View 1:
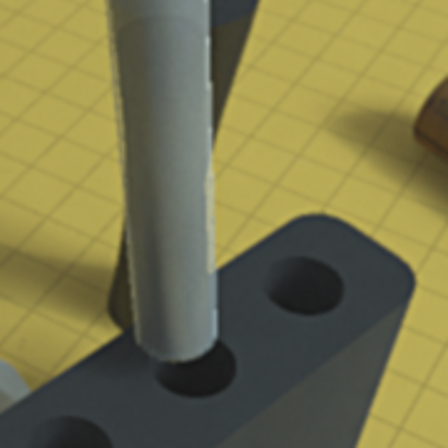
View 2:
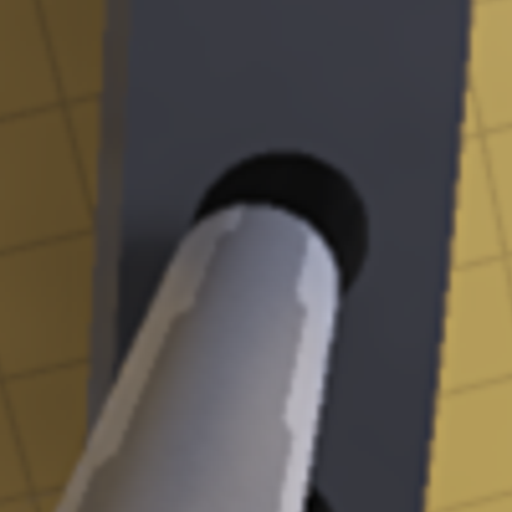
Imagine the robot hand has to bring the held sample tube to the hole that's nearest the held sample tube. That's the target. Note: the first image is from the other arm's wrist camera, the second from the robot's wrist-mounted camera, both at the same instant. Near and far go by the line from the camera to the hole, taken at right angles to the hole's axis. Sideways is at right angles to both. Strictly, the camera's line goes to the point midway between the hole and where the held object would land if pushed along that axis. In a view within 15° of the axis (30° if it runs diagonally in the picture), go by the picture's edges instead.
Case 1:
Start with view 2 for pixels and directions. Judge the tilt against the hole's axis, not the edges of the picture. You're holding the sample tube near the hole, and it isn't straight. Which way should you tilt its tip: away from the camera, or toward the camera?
toward

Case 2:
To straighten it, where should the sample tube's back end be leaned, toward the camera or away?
It should be leaned away from the camera.

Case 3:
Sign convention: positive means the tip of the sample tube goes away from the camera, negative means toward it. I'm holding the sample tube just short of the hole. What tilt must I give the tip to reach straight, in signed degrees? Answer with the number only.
-4.3

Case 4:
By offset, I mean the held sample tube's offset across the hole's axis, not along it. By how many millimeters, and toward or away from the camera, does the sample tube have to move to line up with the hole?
1 mm toward the camera.

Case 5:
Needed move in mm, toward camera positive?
1 mm

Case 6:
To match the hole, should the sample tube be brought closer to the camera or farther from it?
Closer

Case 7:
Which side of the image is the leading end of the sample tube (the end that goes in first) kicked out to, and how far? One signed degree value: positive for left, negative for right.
-10.1°

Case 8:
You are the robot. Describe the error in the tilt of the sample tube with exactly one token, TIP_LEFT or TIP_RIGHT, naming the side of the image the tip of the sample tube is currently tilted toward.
TIP_RIGHT

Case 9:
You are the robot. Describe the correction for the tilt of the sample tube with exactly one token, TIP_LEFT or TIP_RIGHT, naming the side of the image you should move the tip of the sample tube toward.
TIP_LEFT

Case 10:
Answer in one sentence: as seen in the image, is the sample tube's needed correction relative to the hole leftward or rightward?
Its needed correction is rightward.
